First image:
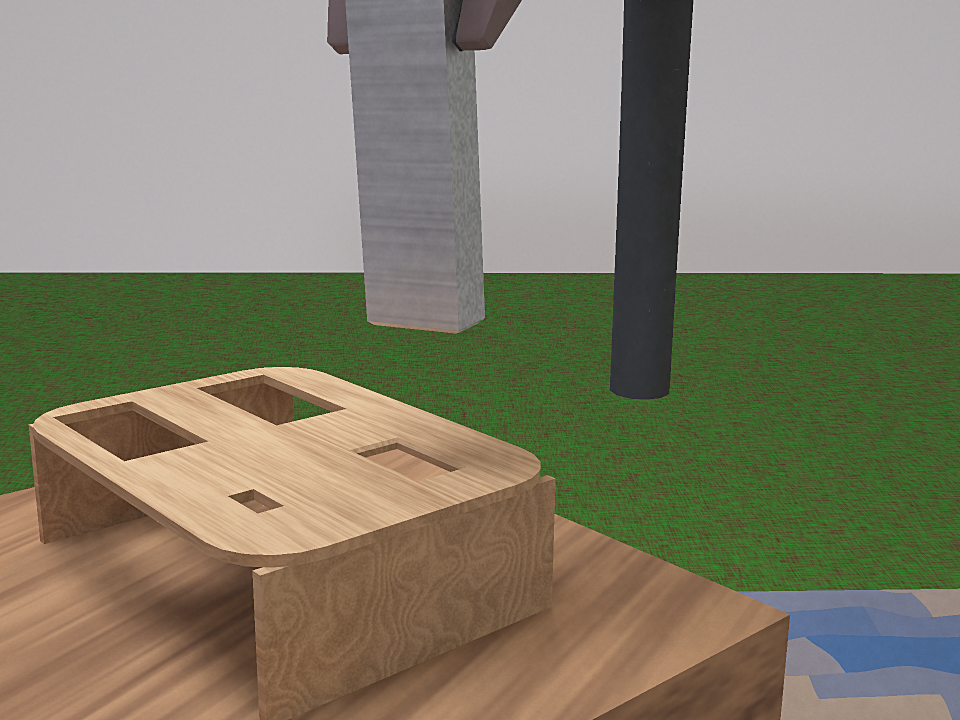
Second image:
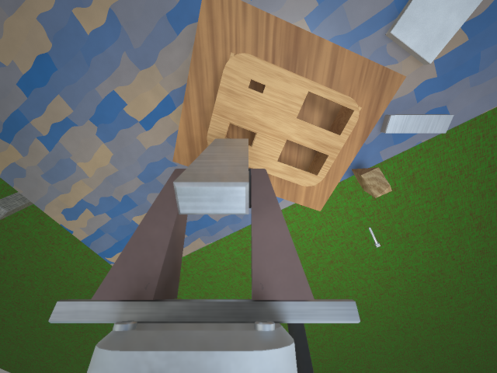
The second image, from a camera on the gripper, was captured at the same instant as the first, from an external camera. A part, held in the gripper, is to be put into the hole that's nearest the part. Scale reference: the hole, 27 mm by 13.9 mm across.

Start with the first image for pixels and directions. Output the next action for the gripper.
Swing the part's tail end 3° to the right, pivoting on its tip. Roll it 20° clockwise, as seen from its tail end. Shift the part 5 mm to the left. Then guide it straight in.
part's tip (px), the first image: (426, 324)
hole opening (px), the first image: (407, 458)
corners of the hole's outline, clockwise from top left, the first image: (354, 450), (397, 439), (462, 466), (419, 479)
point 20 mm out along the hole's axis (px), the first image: (407, 383)
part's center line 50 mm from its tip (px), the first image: (415, 118)
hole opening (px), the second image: (240, 135)
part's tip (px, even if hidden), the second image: (232, 146)
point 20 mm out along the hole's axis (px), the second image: (238, 139)
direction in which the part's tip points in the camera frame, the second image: [0.00, -0.41, 0.91]
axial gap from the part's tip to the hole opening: 35 mm
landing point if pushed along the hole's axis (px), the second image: (236, 137)
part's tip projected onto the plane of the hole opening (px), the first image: (426, 458)

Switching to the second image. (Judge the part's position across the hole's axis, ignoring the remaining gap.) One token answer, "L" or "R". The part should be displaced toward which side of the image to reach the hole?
R

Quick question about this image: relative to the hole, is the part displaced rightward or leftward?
It's displaced leftward.

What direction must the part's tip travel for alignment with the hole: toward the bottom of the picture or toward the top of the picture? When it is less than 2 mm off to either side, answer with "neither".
up

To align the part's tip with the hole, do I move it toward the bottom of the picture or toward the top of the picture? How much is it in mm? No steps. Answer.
up, 3 mm
